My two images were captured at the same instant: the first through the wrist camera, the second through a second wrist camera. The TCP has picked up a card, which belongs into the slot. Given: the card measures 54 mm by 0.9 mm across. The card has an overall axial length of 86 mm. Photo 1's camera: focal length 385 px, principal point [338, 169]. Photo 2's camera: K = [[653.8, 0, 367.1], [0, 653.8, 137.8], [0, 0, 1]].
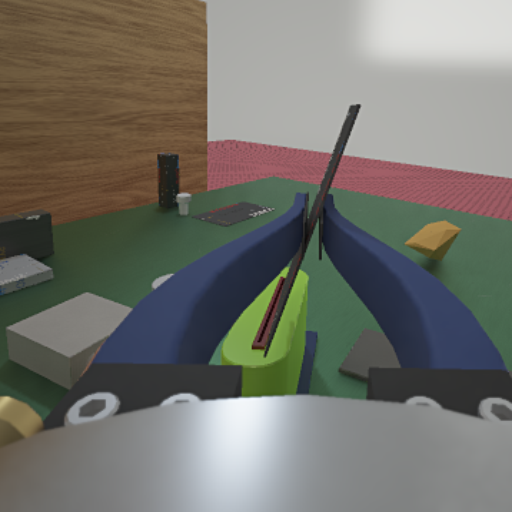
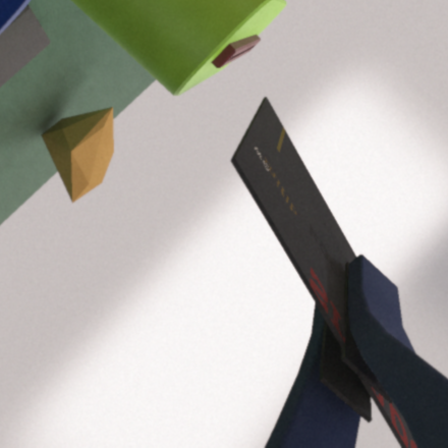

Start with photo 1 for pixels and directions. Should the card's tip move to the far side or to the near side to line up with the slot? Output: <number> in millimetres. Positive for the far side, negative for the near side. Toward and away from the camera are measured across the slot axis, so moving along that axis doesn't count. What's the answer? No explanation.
25

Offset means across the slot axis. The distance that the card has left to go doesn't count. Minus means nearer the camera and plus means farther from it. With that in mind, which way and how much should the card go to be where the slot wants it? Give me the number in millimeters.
+25 mm

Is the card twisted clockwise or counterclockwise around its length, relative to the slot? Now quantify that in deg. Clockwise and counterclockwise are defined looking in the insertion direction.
2.9° counterclockwise

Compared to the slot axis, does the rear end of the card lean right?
yes

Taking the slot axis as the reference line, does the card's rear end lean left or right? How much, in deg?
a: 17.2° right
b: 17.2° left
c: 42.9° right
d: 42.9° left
a

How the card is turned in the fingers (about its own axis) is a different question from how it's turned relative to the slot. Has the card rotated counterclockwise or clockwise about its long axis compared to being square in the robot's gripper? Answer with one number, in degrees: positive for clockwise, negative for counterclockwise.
2.1
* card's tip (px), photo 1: [276, 313]
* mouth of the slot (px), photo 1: [273, 305]
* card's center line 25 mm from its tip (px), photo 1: [297, 256]
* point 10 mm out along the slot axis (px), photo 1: [274, 285]
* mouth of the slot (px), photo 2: [244, 51]
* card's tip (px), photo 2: [251, 121]
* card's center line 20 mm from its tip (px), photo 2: [300, 206]
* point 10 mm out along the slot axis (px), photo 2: [275, 82]
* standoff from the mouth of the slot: 11 mm
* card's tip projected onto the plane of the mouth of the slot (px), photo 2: [209, 80]
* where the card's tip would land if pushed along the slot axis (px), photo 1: [275, 339]

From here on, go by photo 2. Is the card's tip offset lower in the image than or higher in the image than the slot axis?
lower

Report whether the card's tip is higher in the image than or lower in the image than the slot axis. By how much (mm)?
9 mm lower

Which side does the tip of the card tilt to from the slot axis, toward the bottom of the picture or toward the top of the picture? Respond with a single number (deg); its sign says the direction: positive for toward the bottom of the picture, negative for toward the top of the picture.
-16.5
